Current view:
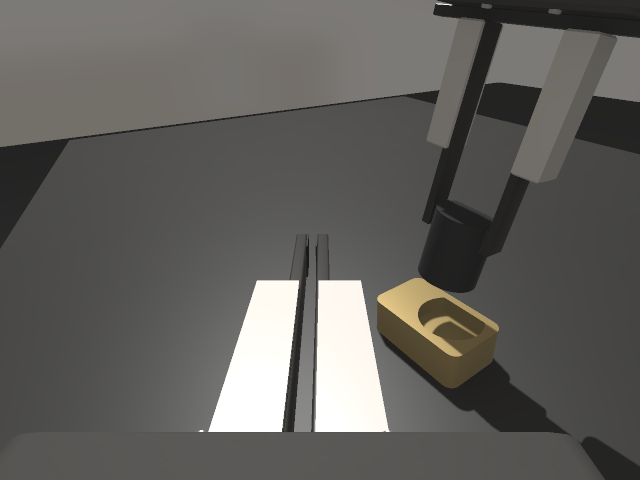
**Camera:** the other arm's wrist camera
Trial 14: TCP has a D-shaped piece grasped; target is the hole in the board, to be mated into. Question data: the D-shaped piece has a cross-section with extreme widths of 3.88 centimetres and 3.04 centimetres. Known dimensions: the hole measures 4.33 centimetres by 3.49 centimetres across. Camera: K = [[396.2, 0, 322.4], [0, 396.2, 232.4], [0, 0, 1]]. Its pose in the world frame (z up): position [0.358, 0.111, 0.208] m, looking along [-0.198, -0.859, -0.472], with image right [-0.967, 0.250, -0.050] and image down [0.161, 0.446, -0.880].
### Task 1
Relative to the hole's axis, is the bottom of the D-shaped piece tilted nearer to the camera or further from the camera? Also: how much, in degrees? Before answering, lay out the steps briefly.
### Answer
If it were straight, the D-shaped piece would be seen about 56° from end-on
It's seen about 61° from end-on
Its tail end leans 61 - 56 = 5° further from the camera, so its bottom points nearer to the camera
Answer: nearer, 5 degrees
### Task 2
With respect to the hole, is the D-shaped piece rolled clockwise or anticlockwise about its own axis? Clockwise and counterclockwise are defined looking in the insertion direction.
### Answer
anticlockwise
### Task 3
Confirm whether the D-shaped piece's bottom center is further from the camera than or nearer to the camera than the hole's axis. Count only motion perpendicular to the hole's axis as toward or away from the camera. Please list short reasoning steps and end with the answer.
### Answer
Bottom at (446, 275), hole at (450, 317)
Gap along the axis ≈ 25.8 mm
Pushed straight in, it lands at (443, 305)
Its miss has a component of 10.1 px further from the camera
Scale that way ≈ 0.91 px/mm
Offset = 10.1 / 0.91 = 11.1 mm
Answer: further
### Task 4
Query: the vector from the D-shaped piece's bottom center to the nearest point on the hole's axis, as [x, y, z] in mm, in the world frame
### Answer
[1.3, 12.5, 0.0]
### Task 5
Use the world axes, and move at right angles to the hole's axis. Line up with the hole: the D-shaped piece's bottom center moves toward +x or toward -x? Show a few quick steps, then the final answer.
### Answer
Move to the right ≈ 5.9 mm, along [-0.83, 0.56, 0.00]
Move further from the camera ≈ -11.1 mm, along [-0.56, -0.83, 0.00]
x: 5.9 × -0.83 + -11.1 × -0.56 = 1.3 mm
Answer: +x
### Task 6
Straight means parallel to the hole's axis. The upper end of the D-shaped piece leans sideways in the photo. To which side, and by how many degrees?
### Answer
Right, 10°
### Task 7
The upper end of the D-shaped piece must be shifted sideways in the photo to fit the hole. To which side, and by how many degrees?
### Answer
Left, 10°
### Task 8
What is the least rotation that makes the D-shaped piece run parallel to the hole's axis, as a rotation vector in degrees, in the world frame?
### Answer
[3, 11, 0]
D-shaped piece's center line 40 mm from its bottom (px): (465, 222)
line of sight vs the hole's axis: 51 degrees
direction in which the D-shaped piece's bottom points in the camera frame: [-0.14, 0.87, 0.46]
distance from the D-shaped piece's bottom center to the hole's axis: 12.5 mm
